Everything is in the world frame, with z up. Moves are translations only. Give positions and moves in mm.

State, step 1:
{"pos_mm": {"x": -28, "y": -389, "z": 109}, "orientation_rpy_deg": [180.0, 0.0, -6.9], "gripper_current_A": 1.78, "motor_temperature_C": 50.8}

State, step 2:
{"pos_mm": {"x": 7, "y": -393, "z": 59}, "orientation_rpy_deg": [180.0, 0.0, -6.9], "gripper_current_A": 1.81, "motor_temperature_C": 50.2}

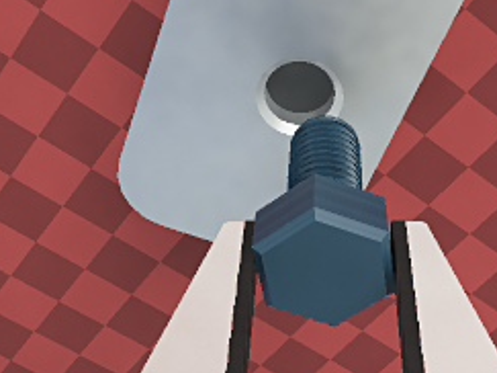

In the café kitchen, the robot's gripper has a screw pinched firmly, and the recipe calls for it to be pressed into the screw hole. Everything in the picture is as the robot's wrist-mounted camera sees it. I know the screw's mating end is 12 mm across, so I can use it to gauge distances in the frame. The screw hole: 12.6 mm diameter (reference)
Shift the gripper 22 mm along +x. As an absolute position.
{"x": 29, "y": -393, "z": 59}
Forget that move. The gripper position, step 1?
{"x": -28, "y": -389, "z": 109}
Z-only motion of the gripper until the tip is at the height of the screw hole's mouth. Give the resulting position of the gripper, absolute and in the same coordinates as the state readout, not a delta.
{"x": 7, "y": -393, "z": 48}
